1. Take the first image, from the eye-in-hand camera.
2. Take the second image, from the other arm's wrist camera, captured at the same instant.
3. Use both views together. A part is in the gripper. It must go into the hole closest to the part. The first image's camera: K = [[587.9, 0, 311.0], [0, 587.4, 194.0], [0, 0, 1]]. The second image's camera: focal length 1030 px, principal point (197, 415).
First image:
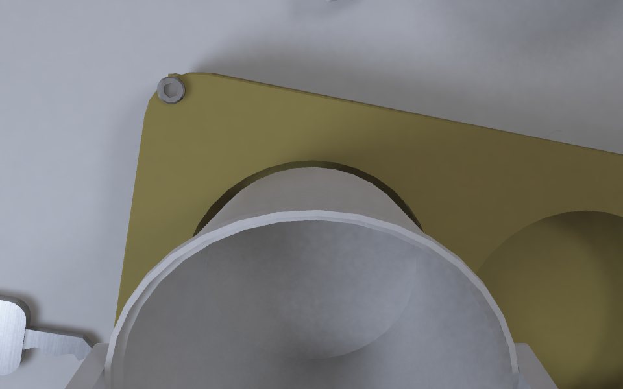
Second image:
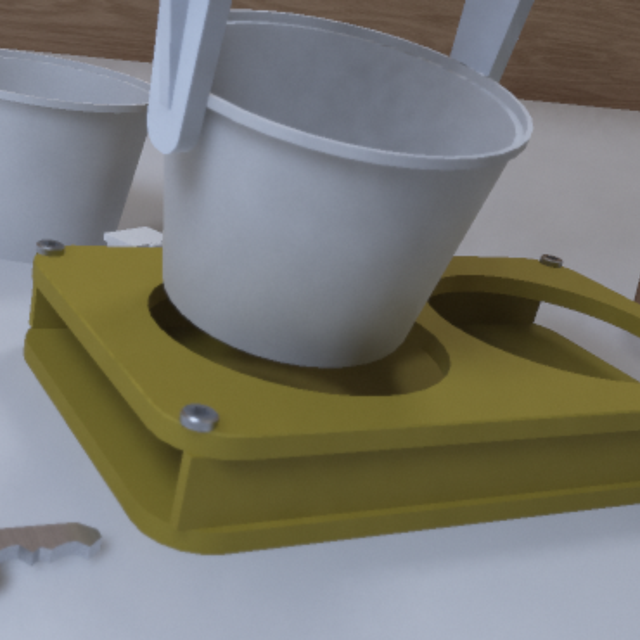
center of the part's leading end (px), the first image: (311, 269)
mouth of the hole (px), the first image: (309, 284)
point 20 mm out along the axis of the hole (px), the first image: (318, 315)
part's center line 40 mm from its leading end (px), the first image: (311, 370)
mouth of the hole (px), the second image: (299, 326)
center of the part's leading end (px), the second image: (286, 294)
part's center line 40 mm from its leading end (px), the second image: (334, 117)
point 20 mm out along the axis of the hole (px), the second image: (320, 237)
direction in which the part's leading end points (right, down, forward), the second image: [-0.18, 0.78, 0.59]
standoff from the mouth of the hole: 0.5 cm
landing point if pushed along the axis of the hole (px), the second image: (281, 315)
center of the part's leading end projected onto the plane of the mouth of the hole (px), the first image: (309, 263)
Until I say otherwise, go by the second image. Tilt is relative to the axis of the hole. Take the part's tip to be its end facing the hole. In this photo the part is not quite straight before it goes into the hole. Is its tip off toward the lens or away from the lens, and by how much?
Away from the lens, 10°
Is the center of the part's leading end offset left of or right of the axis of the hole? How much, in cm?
left, 0.4 cm
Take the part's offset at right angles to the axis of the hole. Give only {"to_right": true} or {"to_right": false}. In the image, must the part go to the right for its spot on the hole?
{"to_right": true}
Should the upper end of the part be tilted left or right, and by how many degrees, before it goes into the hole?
Left, 2 degrees
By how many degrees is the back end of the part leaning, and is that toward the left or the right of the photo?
2°, toward the right.
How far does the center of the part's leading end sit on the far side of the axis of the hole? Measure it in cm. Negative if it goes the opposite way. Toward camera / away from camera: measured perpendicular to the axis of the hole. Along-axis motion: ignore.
0.4
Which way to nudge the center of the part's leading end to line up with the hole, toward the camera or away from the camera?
toward
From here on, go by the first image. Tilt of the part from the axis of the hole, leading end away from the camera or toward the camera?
toward
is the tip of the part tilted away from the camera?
no
